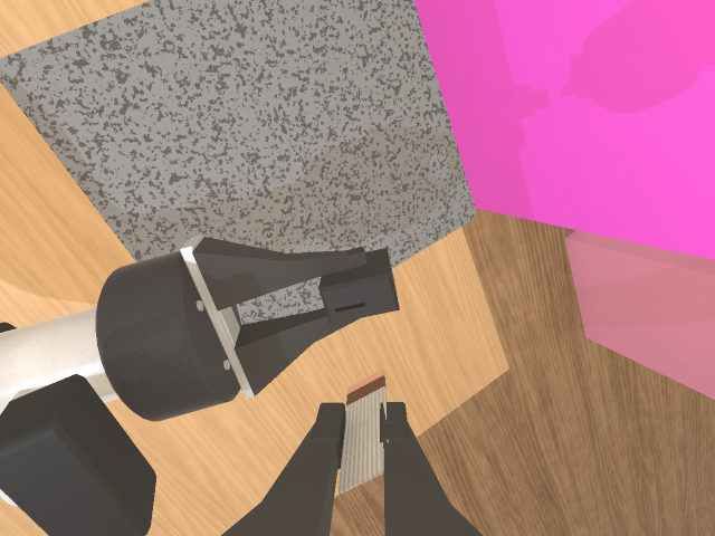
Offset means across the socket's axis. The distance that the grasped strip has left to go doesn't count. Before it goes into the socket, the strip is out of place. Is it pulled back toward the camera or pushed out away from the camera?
Pulled back
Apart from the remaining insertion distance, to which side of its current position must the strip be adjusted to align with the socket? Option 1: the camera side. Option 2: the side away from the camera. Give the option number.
2
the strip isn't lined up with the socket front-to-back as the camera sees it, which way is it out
forward, toward the camera
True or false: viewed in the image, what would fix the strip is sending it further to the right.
False
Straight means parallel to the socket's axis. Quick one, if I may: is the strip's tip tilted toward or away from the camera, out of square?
Away
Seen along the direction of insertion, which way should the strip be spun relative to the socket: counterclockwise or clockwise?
It should be spun clockwise.
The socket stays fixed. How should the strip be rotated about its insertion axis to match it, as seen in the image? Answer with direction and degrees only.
clockwise 18 degrees
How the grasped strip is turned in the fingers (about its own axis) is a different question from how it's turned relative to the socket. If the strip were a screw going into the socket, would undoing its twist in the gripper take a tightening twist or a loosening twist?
It would take a tightening twist of 29 degrees.
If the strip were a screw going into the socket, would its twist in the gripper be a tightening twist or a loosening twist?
It would be a loosening twist of 29 degrees.
